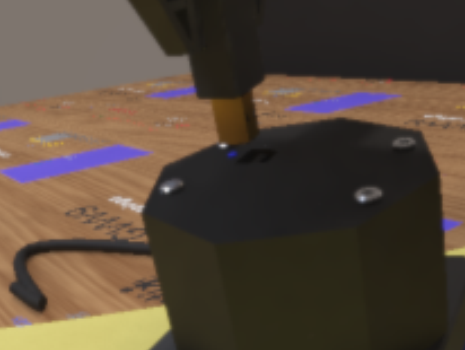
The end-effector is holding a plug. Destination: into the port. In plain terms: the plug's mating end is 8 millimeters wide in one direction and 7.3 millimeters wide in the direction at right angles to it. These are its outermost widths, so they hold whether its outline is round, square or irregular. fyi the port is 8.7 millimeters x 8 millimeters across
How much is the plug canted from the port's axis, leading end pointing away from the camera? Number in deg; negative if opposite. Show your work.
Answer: If it were straight, the plug would be seen about 71° from end-on
It's seen about 71° from end-on
Its rear end leans 71 - 71 = 0°
Answer: 0
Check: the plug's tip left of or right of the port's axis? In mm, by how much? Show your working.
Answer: Leading end at (241, 138), port at (257, 156)
Gap along the axis ≈ 4.4 mm
Pushed straight in, it lands at (244, 156)
Its miss has a component of 13.2 px left
Scale that way ≈ 4.26 px/mm
Offset = 13.2 / 4.26 = 3.1 mm
Answer: left, 3.1 mm
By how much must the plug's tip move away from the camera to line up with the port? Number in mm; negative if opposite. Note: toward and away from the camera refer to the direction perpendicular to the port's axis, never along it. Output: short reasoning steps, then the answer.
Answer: Leading end at (241, 138), port at (257, 156)
Gap along the axis ≈ 4.4 mm
Pushed straight in, it lands at (244, 156)
Its miss has a component of 2.5 px farther from the camera
Scale that way ≈ 1.48 px/mm
Offset = 2.5 / 1.48 = 1.7 mm
Answer: -1.7
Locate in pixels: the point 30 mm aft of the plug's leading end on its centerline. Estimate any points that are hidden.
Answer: (217, 13)
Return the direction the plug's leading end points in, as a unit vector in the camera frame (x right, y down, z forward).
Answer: [0.19, 0.94, 0.29]
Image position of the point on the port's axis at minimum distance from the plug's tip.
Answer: (254, 138)
